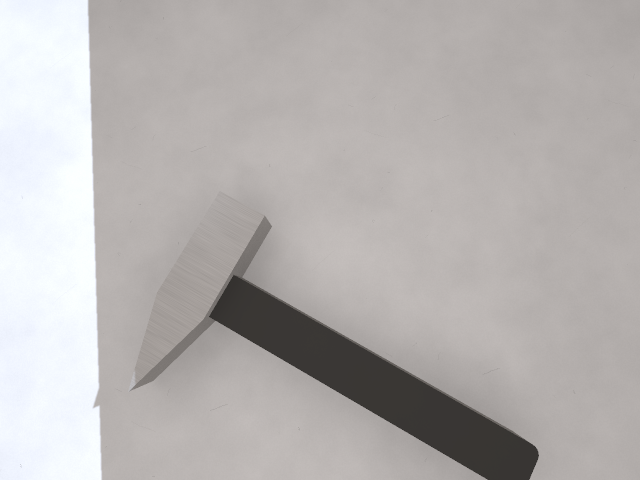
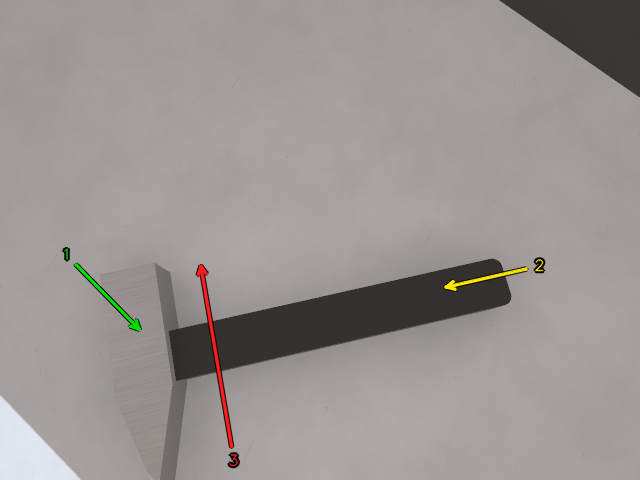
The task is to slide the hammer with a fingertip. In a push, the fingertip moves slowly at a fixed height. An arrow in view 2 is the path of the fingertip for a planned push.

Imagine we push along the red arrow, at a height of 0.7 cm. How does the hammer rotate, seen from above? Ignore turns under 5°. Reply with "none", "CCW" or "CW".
CCW
